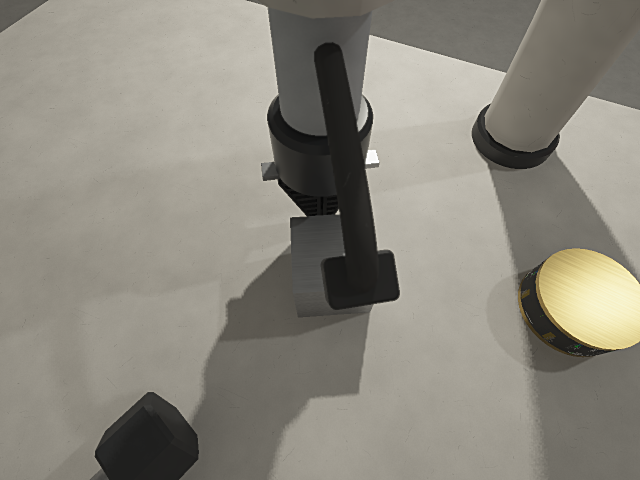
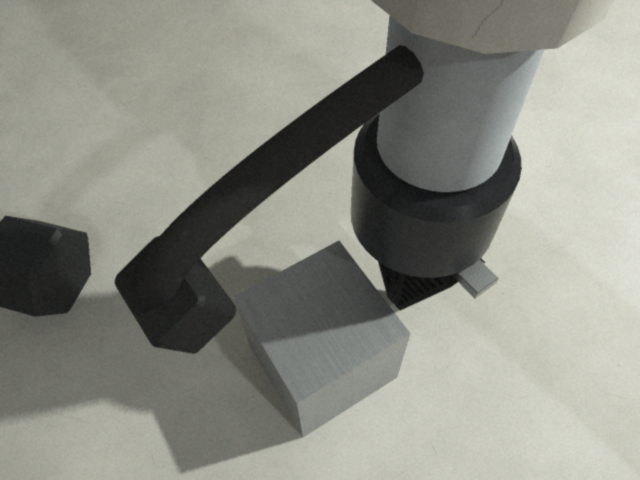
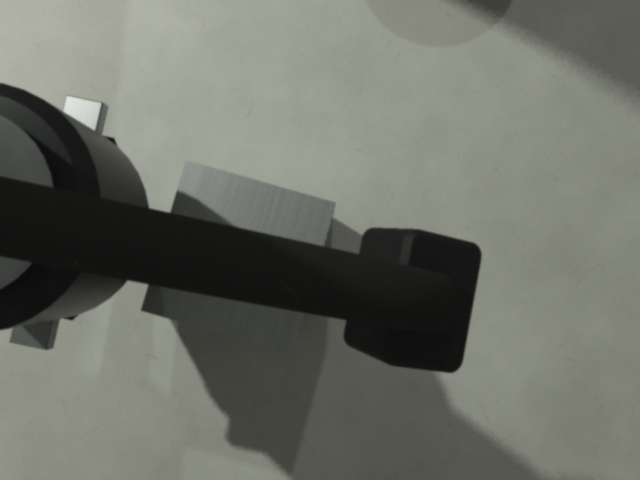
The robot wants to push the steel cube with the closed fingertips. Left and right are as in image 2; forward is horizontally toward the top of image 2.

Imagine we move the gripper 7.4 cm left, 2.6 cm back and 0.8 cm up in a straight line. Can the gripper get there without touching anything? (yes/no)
no
